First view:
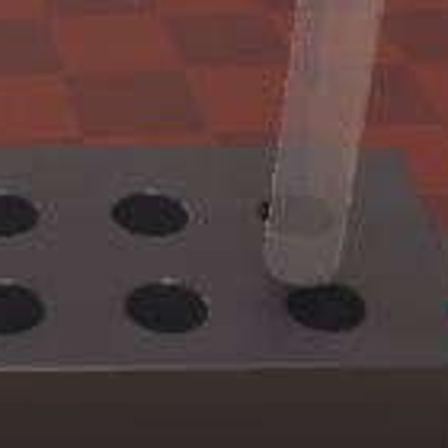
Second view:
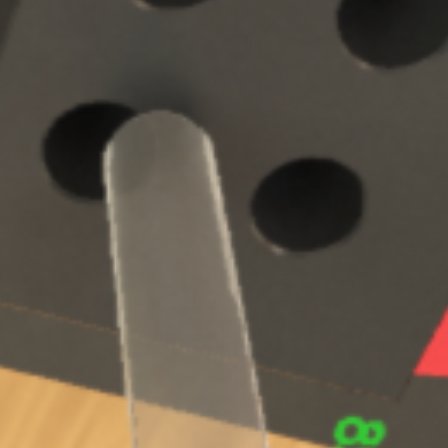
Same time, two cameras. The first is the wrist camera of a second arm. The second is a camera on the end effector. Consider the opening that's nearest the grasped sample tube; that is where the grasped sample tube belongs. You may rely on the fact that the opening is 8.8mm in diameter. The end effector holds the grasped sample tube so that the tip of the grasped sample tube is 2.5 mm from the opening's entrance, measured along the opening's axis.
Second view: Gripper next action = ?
Shift the grasped sample tube 4.4 mm to the left and 0.7 mm away from the viewer. Then push it straight in.
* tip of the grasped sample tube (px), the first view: [299, 265]
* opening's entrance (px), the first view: [325, 304]
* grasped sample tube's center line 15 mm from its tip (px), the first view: [318, 149]
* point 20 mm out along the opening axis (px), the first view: [352, 148]
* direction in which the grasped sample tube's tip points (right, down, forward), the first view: [-0.07, 0.79, 0.61]
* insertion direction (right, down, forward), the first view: [-0.07, 0.79, 0.61]
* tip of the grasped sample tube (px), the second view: [157, 154]
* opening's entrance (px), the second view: [99, 153]
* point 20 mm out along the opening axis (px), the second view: [113, 300]
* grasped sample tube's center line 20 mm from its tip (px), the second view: [179, 304]
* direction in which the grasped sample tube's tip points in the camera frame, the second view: [0.04, -0.58, 0.82]
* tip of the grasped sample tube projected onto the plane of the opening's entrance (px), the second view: [155, 138]
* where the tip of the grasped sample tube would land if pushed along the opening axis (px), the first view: [296, 284]

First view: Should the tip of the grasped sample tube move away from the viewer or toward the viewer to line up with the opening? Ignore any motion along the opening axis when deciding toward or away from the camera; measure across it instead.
toward

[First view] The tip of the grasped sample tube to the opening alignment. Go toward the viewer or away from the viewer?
toward
